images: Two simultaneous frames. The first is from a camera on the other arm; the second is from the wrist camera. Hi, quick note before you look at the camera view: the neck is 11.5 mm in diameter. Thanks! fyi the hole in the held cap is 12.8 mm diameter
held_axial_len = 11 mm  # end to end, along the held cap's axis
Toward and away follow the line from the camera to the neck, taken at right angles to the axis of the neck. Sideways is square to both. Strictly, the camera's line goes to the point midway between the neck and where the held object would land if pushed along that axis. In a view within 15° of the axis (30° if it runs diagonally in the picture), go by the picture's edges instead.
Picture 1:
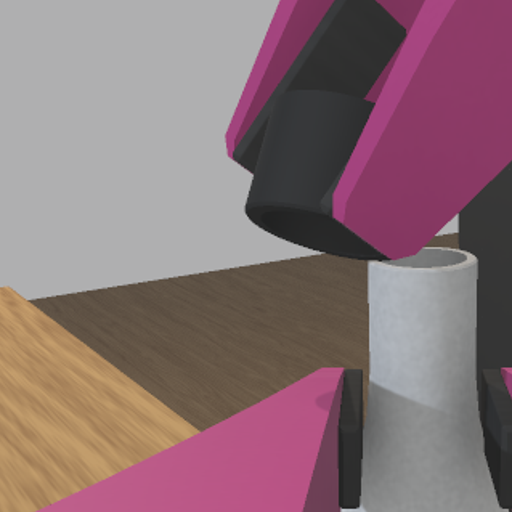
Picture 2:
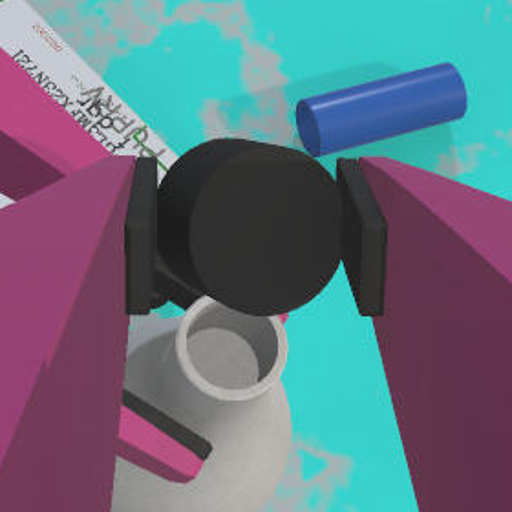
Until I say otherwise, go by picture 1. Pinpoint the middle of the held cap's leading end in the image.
(323, 234)

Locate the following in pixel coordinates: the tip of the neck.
(422, 257)

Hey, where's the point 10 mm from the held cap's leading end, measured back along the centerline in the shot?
(348, 139)

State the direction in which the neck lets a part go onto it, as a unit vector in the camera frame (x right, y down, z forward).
[0.01, 0.95, 0.33]

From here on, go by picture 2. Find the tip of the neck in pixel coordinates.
(232, 343)

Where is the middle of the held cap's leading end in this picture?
(226, 216)

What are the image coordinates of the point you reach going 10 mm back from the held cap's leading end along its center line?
(264, 229)

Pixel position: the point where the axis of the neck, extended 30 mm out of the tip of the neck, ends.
(288, 251)

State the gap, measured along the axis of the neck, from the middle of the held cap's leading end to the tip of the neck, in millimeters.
4.0 mm

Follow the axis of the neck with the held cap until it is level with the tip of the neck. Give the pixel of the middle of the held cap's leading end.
(220, 229)

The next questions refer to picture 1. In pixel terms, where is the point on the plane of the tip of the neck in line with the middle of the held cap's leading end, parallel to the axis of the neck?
(324, 274)

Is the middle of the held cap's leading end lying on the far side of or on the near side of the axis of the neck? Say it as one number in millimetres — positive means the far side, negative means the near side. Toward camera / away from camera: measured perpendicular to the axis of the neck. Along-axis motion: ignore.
-7.1

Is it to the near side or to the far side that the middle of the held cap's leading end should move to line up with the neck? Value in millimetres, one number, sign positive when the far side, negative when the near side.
7.1

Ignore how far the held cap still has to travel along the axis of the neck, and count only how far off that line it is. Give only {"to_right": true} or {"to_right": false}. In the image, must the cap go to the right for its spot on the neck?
{"to_right": true}

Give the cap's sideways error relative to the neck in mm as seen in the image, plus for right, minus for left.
-10.0 mm

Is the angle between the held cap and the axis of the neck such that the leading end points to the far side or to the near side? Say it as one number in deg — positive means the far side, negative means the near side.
-26

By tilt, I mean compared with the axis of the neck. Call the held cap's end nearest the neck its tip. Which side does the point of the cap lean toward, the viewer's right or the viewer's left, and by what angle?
The viewer's left, 15°

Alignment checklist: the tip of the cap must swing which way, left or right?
right

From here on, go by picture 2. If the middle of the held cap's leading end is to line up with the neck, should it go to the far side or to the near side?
near side

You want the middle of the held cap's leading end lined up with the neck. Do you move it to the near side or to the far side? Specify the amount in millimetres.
near side, 10.5 mm
